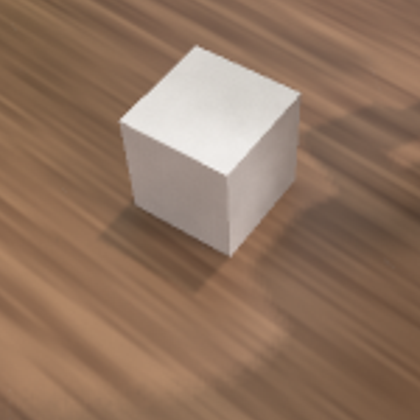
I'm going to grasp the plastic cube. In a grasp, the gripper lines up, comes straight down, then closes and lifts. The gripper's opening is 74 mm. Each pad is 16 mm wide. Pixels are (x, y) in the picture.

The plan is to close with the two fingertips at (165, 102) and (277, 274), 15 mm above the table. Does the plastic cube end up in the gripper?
Yes
